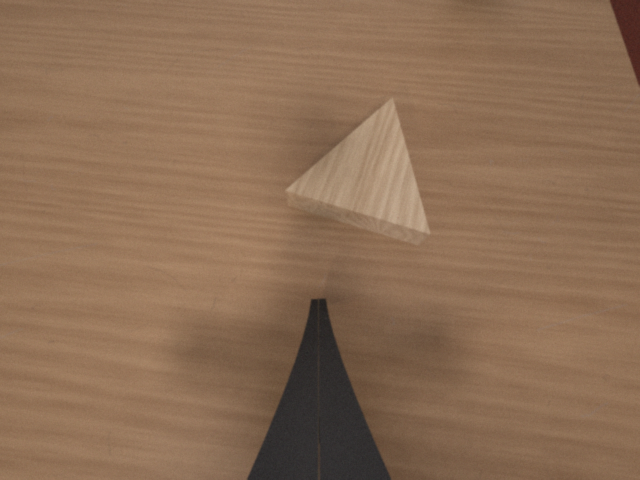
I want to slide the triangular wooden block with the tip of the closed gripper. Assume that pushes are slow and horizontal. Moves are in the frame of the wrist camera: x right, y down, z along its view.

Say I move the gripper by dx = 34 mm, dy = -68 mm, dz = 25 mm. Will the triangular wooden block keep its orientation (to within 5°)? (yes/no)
no
